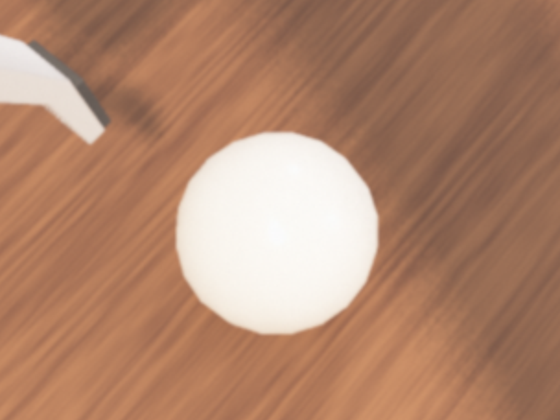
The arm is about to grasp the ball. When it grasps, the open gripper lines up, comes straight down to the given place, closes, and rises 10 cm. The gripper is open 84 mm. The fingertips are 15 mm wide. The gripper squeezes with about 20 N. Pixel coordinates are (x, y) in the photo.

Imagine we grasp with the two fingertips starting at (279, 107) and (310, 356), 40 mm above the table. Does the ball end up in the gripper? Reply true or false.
true
